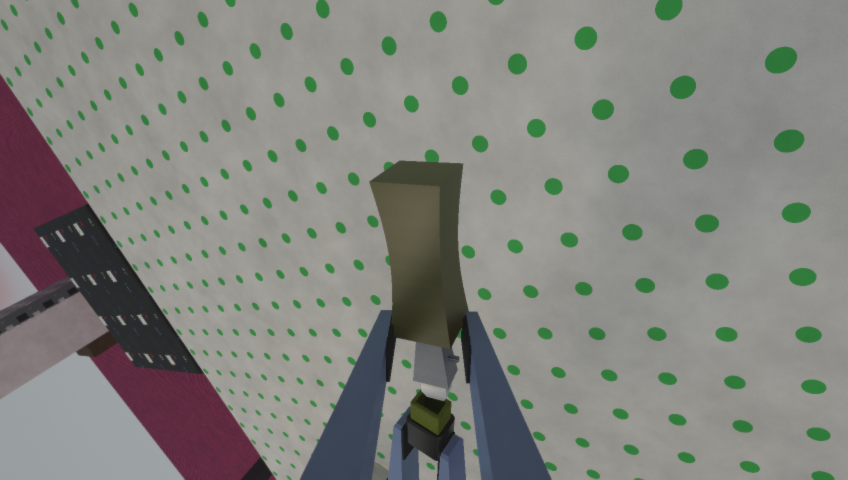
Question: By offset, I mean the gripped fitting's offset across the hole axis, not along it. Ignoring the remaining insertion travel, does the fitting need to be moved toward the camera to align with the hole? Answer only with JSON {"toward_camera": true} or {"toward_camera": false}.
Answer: {"toward_camera": false}
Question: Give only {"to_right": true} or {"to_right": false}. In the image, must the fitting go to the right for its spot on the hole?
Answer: {"to_right": false}
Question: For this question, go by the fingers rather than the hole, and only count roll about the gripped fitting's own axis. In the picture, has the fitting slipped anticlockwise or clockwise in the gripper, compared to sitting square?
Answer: clockwise
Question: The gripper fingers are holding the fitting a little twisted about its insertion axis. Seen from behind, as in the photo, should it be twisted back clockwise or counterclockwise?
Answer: Counterclockwise
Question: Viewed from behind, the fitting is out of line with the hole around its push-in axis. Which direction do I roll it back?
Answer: Clockwise
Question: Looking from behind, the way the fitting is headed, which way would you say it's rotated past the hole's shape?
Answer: Counterclockwise.
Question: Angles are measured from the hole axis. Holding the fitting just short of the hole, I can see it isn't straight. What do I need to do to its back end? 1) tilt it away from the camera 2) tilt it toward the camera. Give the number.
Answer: 2
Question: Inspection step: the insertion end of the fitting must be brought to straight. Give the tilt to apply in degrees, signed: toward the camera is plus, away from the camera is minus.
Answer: -10°
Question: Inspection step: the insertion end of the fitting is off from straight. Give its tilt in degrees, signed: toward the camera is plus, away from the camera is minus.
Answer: 10°
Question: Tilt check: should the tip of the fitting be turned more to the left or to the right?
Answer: left
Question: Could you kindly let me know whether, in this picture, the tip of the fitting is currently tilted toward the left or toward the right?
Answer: The tip is tilted toward the right.
